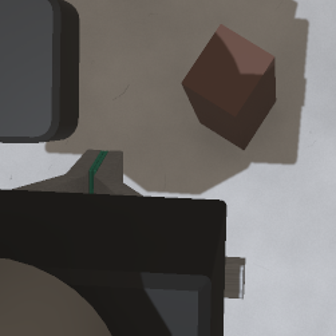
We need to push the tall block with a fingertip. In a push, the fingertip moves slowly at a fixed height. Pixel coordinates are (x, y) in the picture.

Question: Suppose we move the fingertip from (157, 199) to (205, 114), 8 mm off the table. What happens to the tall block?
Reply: It slides, and turns clockwise by about 25° (seen from above).
